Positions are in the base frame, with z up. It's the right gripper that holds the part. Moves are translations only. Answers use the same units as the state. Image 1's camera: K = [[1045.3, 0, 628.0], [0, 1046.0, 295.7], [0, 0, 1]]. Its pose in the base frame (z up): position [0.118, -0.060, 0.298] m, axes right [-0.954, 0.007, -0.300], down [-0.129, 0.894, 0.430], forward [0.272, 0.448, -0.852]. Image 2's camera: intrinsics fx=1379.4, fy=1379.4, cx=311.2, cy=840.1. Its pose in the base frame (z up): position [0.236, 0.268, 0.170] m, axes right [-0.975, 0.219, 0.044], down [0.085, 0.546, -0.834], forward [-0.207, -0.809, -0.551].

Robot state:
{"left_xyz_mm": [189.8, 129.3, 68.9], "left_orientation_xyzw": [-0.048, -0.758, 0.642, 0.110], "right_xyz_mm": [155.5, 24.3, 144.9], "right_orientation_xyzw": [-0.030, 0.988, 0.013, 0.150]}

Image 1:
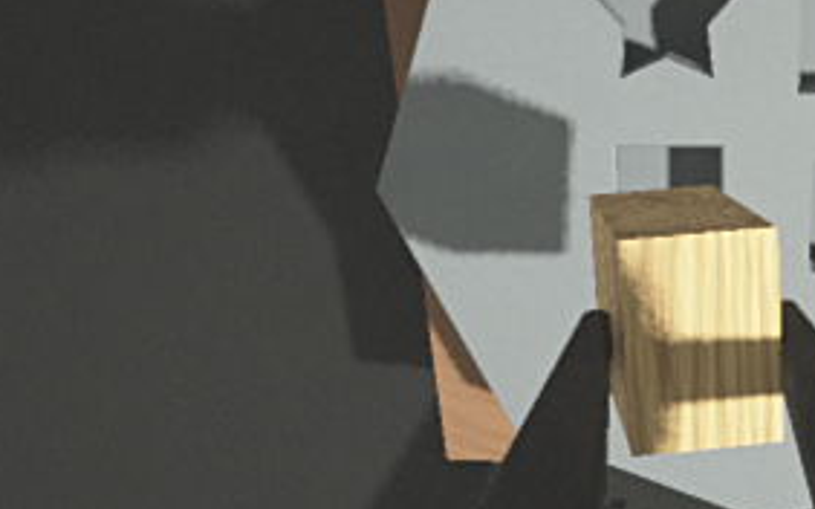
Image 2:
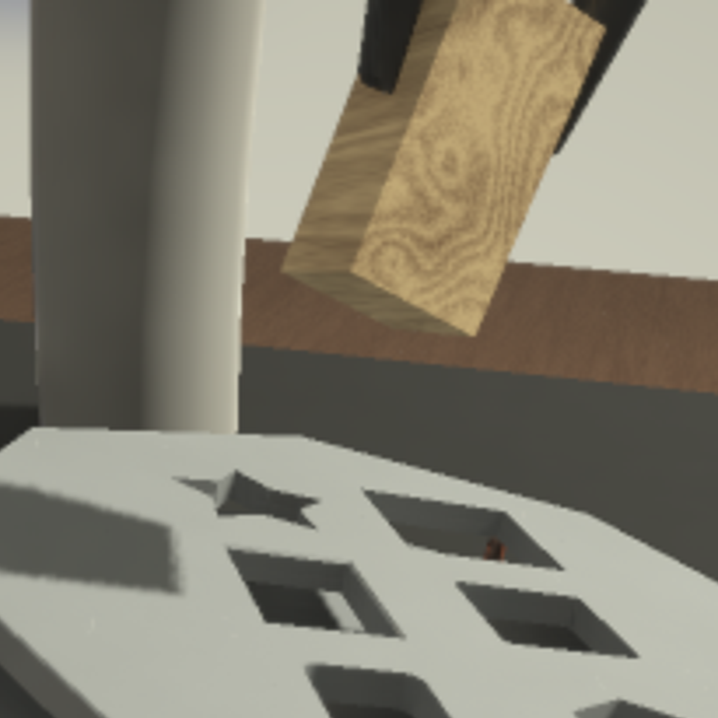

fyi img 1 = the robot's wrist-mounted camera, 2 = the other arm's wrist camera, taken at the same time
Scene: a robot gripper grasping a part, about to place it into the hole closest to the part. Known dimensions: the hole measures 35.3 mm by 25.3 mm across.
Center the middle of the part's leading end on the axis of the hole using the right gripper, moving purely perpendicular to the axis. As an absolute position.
[156.5, 31.7, 145.1]
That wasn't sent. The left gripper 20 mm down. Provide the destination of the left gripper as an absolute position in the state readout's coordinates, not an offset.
[189.8, 129.3, 48.9]
